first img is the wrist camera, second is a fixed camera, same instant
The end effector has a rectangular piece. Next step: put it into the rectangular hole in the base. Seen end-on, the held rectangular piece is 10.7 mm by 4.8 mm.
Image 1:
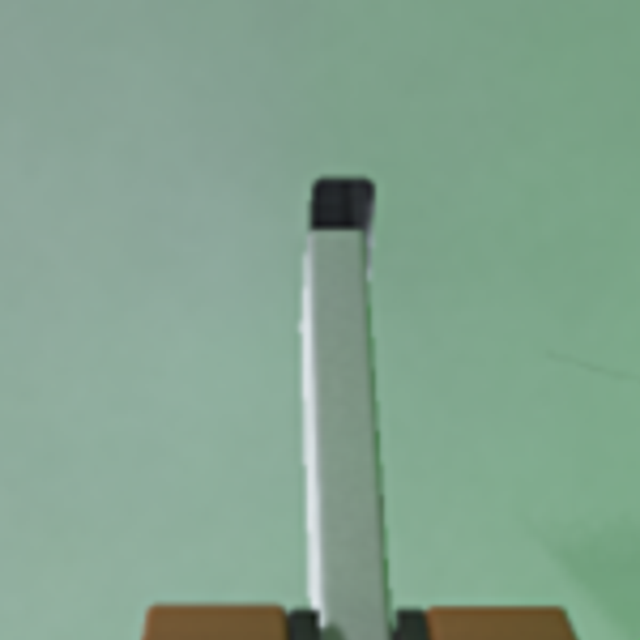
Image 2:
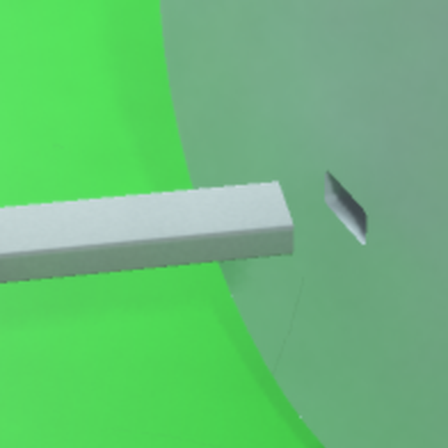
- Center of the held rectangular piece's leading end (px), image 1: (332, 282)
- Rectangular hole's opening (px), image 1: (340, 242)
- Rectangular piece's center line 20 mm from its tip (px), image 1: (340, 448)
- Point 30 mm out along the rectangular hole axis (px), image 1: (365, 394)
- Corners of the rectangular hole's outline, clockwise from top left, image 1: (311, 177), (376, 177), (368, 304), (305, 304)
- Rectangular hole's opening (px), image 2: (345, 207)
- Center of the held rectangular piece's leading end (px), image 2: (285, 217)
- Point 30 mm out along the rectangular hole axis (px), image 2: (139, 267)
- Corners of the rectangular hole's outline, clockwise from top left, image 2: (325, 167), (367, 213), (365, 247), (323, 201)
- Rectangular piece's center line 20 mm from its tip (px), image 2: (133, 232)
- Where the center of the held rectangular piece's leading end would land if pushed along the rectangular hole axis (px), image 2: (345, 199)
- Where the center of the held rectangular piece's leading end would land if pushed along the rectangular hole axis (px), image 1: (326, 241)
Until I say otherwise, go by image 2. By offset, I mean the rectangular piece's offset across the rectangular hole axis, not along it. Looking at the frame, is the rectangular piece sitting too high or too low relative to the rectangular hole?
Too high
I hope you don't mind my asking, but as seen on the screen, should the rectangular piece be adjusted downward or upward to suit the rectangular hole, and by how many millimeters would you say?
Downward, 0.9 mm
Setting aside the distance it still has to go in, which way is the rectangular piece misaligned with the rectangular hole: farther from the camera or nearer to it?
Nearer
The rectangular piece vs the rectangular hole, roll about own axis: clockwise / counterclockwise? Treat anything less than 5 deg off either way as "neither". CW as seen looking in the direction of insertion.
neither
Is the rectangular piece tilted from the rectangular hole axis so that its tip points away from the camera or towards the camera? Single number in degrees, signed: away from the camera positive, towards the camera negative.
-12
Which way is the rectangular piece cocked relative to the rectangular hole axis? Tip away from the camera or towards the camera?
Towards
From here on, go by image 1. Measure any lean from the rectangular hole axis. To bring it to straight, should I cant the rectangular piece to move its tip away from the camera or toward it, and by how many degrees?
Tip away from the camera, 15°
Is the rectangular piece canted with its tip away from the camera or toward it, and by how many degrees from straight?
Tip toward the camera, 15°
